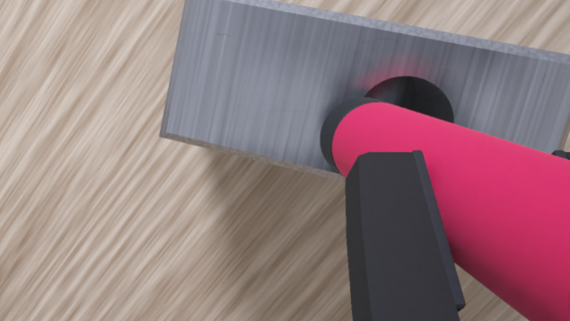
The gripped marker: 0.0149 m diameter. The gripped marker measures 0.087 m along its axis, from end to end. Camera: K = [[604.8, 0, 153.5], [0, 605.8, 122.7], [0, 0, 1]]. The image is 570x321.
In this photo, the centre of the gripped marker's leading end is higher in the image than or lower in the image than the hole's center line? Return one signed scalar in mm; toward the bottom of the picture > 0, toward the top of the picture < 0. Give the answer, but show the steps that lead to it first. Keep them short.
Leading end at (358, 136), hole at (403, 121)
Gap along the axis ≈ 4.0 mm
Pushed straight in, it lands at (357, 133)
Its miss has a component of 13.0 px toward the bottom of the picture
Scale that way ≈ 5.27 px/mm
Offset = 13.0 / 5.27 = 2.5 mm
Final answer: +2.5

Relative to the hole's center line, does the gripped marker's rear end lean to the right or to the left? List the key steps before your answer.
Leading end at (358, 136)
50 mm back along its center line: (523, 223)
If it were straight, that would be at (390, 223)
The difference has a component of 136.0 px to the right
At about 10.64 px/mm, that's 136.0 / 10.64 = 12.8 mm
Its rear end leans asin(12.8 / 50) = 15° that way, so its leading end points to the left
Final answer: Right

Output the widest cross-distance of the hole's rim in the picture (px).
99 px

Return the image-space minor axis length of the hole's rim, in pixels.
90 px

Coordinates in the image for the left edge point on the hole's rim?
(355, 120)

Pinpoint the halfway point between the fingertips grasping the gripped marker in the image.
(476, 161)

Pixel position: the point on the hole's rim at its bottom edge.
(400, 166)

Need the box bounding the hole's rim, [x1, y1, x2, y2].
[355, 76, 453, 166]

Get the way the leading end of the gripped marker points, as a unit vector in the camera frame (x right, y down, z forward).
[0.00, -0.15, 0.99]

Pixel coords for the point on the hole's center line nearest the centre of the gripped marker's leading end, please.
(406, 125)

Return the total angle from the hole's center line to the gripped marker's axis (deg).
15°
